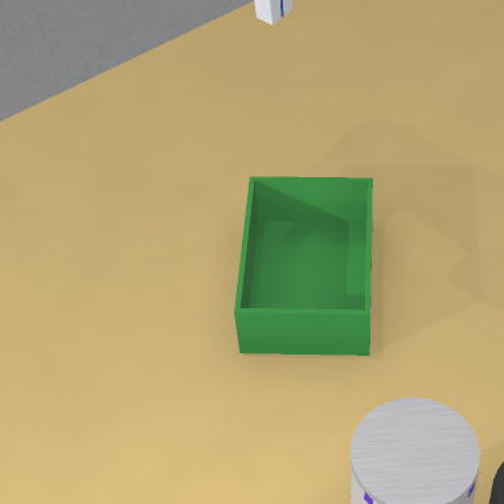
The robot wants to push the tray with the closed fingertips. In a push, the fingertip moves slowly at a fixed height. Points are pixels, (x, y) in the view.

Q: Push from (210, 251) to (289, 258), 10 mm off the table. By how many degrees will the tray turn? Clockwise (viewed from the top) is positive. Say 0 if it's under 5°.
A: 24
